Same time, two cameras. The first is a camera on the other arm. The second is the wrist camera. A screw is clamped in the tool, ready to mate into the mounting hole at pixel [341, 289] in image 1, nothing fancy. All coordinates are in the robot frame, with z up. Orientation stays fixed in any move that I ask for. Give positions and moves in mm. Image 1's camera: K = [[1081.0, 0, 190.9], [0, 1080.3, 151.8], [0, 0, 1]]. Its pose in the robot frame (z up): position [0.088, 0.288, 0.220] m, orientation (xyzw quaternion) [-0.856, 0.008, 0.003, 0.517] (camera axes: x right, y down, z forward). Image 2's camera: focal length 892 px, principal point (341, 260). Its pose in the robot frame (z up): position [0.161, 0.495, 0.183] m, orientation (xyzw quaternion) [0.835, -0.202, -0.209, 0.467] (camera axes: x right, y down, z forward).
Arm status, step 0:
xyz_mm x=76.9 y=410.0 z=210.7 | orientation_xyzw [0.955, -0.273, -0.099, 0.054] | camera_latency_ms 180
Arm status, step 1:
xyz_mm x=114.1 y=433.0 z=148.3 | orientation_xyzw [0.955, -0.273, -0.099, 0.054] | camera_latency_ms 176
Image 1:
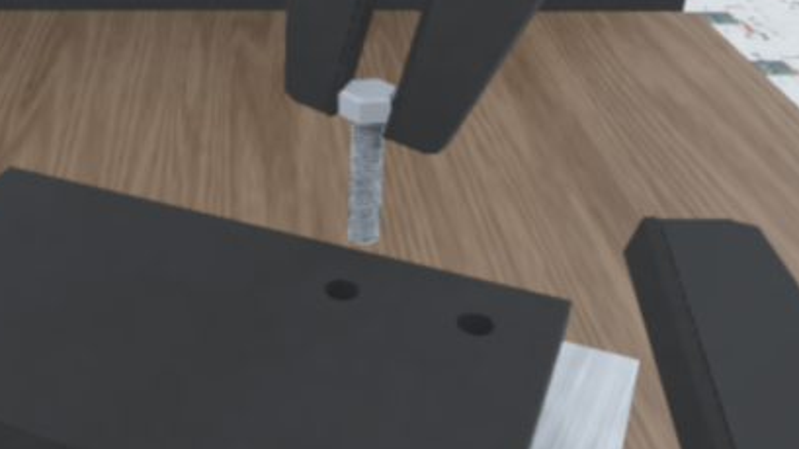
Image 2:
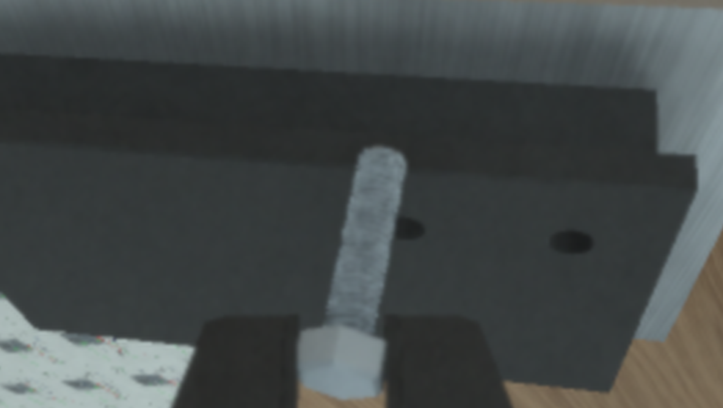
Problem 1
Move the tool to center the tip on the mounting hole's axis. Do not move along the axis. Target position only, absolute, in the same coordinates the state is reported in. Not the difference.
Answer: x=109.0 y=419.5 z=148.3
